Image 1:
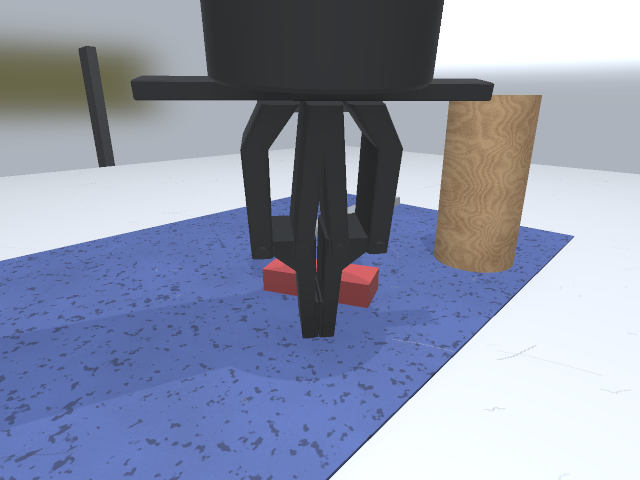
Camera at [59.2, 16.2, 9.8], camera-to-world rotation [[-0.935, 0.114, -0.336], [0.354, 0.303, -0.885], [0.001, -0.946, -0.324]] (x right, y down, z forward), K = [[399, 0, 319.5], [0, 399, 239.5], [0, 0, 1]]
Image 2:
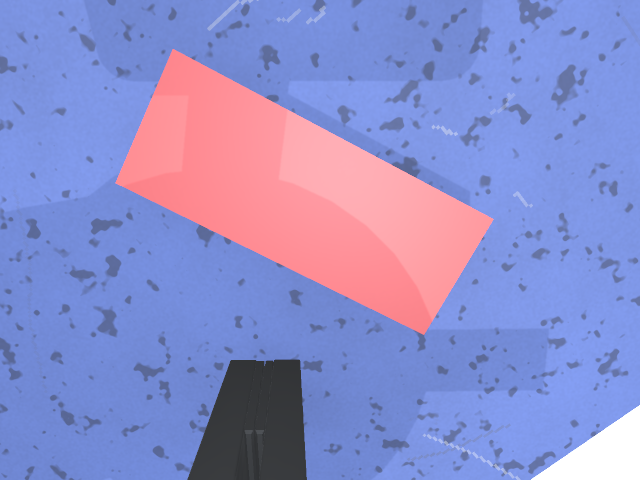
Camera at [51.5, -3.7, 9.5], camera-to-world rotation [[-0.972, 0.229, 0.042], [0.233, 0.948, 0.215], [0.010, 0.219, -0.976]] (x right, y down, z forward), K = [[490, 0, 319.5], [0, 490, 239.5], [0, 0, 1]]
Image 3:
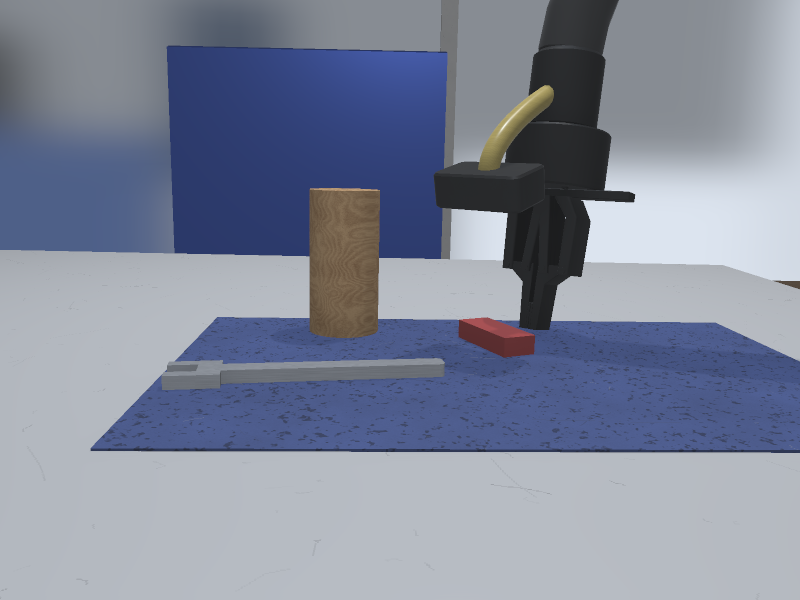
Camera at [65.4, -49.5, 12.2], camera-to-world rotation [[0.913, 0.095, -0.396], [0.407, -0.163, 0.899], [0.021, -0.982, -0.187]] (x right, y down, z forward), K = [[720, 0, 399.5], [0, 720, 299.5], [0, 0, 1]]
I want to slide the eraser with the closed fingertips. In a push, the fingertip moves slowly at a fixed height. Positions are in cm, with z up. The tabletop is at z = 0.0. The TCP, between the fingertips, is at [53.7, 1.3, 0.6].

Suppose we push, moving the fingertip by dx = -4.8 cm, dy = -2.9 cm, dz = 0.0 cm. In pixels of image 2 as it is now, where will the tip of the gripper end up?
[478, 213]

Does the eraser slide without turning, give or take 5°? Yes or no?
No

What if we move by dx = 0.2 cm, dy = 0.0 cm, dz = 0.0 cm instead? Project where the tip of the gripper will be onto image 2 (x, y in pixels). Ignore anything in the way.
[256, 409]

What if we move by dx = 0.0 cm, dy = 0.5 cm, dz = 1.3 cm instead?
[268, 473]

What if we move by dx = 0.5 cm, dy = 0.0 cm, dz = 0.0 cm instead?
[242, 412]

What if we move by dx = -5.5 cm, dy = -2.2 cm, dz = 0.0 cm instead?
[519, 239]

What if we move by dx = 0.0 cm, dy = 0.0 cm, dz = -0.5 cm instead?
[269, 394]
